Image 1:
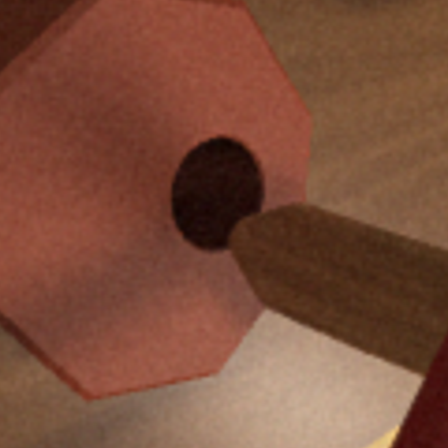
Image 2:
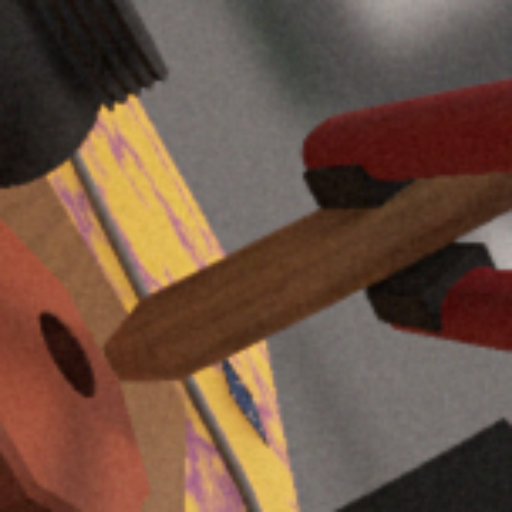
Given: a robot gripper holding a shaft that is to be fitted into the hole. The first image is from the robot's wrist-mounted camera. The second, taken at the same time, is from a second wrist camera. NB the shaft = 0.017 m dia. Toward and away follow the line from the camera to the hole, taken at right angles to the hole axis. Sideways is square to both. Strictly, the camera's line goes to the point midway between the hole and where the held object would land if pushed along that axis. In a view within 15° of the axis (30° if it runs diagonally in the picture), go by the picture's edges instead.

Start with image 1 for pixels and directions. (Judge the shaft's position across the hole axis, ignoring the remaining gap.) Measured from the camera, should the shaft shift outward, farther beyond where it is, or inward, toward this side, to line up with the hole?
Inward
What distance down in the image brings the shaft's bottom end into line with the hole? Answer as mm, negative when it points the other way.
-5
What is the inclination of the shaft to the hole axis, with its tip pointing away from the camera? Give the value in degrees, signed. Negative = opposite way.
-3.9
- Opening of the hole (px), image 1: (219, 194)
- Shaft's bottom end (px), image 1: (247, 239)
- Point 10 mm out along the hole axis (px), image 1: (257, 208)
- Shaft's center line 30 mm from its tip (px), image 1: (395, 298)
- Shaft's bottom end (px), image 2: (113, 363)
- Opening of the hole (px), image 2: (68, 352)
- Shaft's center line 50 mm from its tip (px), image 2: (353, 242)
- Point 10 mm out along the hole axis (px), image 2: (113, 327)
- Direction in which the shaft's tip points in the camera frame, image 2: [-0.89, 0.45, -0.04]
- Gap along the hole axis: 6 mm
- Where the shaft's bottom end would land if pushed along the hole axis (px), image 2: (86, 378)
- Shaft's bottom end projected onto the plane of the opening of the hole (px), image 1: (224, 230)
